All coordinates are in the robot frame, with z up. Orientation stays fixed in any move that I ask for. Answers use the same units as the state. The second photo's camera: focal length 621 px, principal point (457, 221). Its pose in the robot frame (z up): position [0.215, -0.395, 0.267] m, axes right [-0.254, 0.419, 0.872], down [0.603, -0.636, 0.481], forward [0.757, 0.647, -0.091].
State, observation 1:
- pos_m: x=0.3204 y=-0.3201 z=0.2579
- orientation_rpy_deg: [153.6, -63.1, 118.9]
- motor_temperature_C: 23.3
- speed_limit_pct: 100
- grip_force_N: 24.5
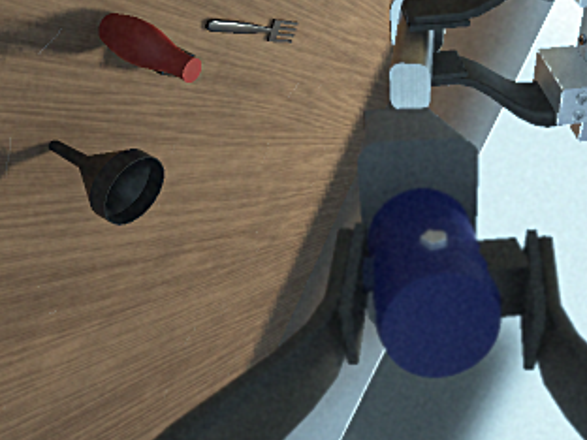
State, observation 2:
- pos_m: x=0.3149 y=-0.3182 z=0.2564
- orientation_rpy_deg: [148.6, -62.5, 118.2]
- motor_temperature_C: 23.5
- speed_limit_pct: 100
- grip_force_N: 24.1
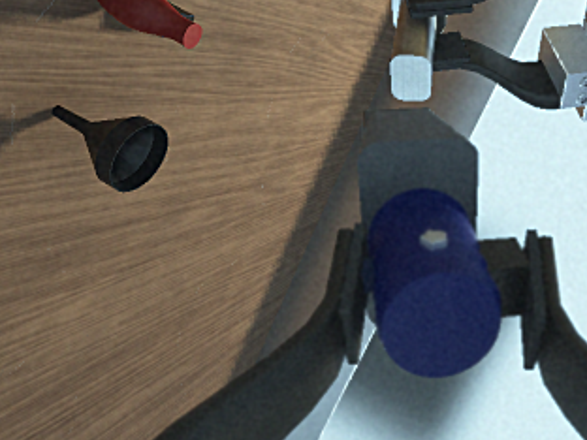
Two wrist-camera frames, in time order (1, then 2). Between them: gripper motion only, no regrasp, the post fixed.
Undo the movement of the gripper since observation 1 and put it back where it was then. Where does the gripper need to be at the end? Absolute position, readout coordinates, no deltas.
x=0.3204 y=-0.3201 z=0.2579
